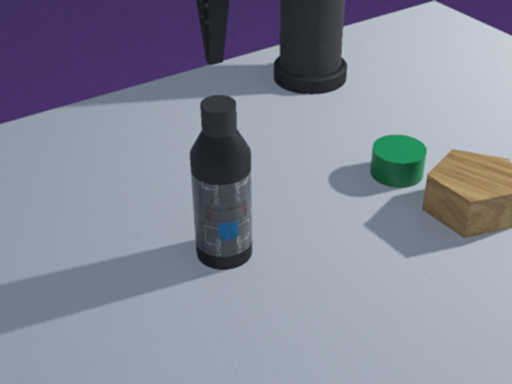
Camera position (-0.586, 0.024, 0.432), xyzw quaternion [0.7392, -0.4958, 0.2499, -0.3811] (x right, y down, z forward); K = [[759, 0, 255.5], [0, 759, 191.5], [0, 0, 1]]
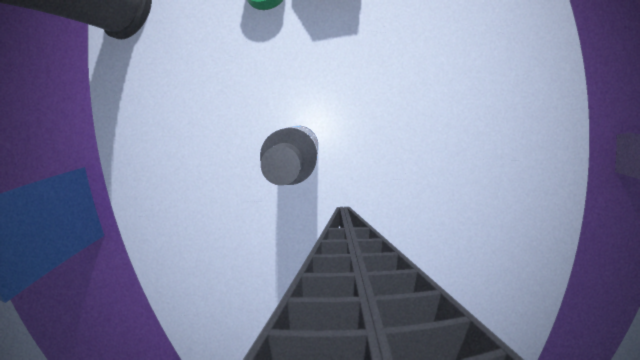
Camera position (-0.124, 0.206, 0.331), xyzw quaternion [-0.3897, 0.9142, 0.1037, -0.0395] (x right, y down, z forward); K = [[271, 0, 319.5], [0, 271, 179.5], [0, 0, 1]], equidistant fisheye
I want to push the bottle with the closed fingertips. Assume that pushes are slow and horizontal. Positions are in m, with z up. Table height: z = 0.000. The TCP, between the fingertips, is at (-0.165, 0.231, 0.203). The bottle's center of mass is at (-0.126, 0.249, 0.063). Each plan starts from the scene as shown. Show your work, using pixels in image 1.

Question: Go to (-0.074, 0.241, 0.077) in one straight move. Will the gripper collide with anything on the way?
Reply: Path of the gripper's tip: (214, 62) to (254, 149)
Height above the table: 0.203 m to 0.077 m
After 0.070 m, a finger hits the bottle at (233, 108).
Answer: Yes

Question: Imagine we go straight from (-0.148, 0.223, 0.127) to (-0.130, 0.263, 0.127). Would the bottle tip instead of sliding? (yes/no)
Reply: Center of mass: (222, 193)
Path: (238, 147) to (201, 125)
The push is 0.127 m up, and the edge of the base is 0.025 m past the center of mass.
Tipping takes table friction over about 0.2, and most tables have more.
Answer: yes

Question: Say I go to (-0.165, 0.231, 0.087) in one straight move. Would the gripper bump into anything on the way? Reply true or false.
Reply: Path of the gripper's tip: (214, 62) to (220, 200)
Height above the table: 0.203 m to 0.087 m
Nothing is in the way.
Answer: false
